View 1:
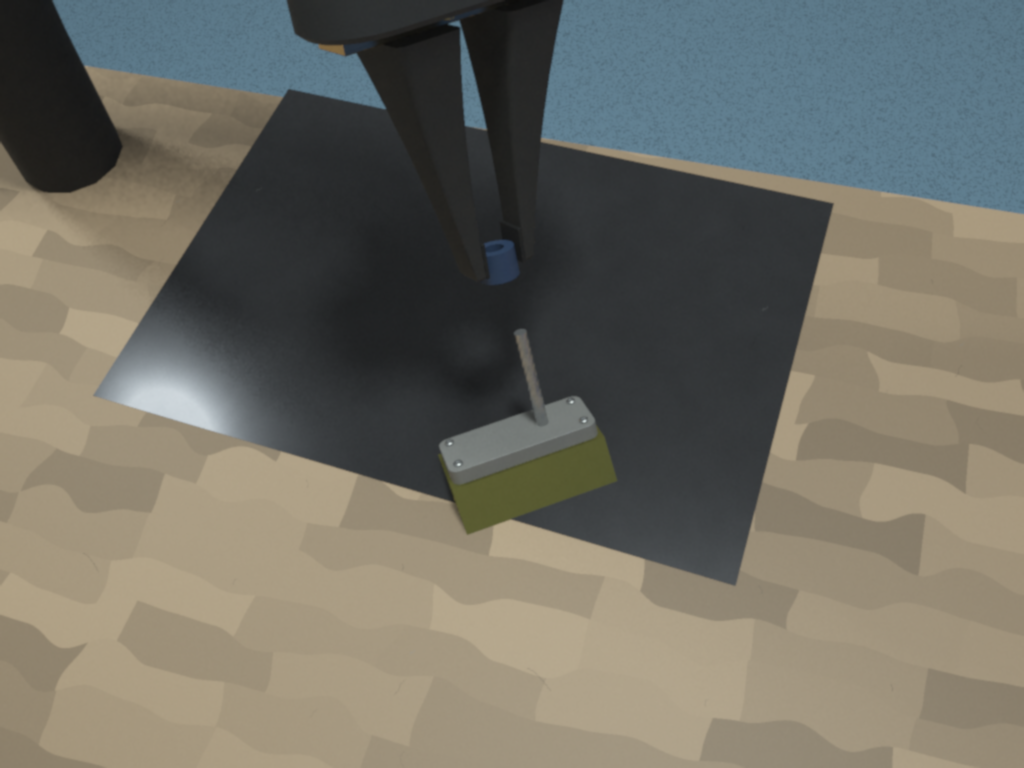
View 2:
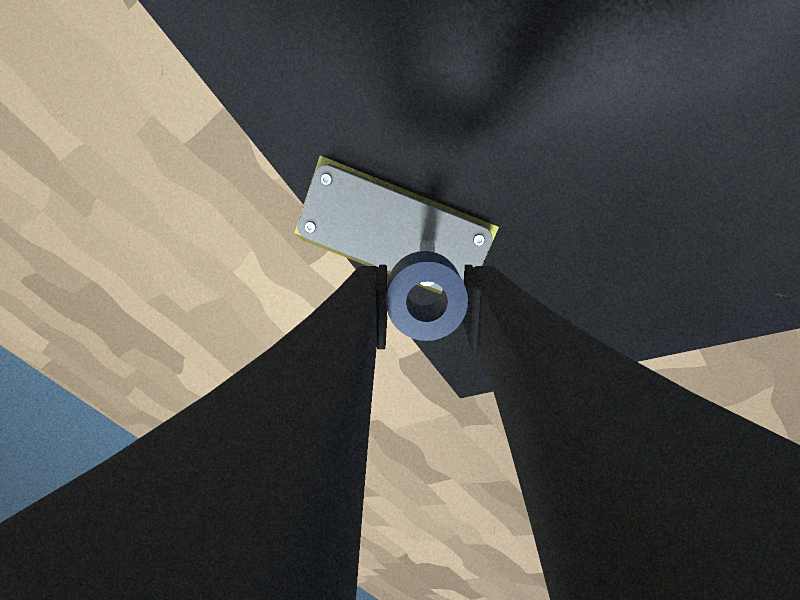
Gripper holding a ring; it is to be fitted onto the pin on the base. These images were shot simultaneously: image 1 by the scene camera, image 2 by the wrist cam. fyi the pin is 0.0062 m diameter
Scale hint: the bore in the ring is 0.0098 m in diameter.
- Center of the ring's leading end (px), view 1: (499, 276)
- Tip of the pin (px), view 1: (520, 332)
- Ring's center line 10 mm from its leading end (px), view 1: (495, 257)
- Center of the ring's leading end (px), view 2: (424, 287)
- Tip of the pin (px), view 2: (427, 276)
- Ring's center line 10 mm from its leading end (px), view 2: (425, 296)
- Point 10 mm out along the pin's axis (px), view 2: (427, 284)
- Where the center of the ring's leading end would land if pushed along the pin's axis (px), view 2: (424, 262)
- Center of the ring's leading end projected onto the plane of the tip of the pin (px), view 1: (513, 330)

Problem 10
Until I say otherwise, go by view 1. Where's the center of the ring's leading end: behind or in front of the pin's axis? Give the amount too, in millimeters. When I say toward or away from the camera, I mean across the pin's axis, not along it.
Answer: Behind, 3.4 mm

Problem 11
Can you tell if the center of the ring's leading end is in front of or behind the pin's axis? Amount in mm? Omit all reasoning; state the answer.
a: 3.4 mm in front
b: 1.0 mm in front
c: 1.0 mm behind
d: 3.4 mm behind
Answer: d

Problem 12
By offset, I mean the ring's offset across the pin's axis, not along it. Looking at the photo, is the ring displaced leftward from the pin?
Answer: Yes

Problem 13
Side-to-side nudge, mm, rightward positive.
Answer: 3.0 mm
